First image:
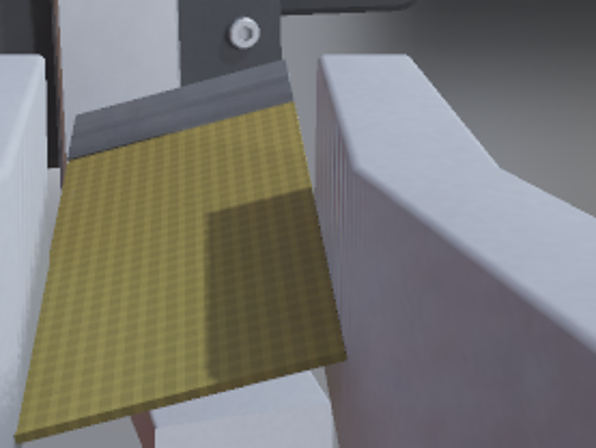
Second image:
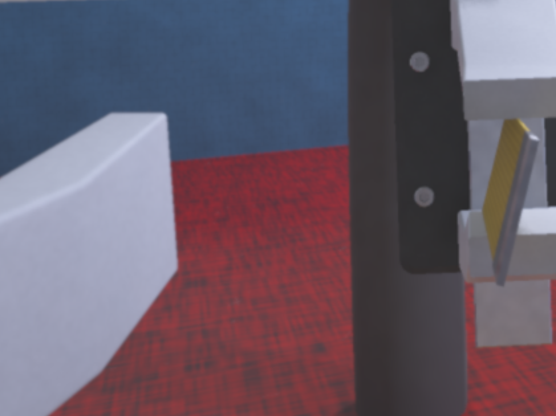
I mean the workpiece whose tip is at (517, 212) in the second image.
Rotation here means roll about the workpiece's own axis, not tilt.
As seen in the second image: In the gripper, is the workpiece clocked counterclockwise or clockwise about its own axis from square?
clockwise

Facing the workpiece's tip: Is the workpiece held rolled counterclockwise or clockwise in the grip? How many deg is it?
clockwise, 15.8 degrees

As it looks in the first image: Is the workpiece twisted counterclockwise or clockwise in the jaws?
counterclockwise

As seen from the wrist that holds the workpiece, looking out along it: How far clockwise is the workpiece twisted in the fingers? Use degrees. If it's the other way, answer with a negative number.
-15.8
